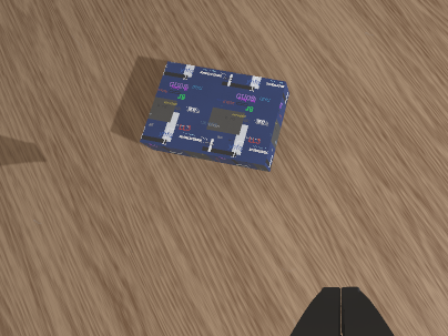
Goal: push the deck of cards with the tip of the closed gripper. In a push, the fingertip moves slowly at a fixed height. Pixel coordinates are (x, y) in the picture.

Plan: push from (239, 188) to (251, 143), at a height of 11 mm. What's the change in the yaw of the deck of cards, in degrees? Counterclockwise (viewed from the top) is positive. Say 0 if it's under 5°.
16
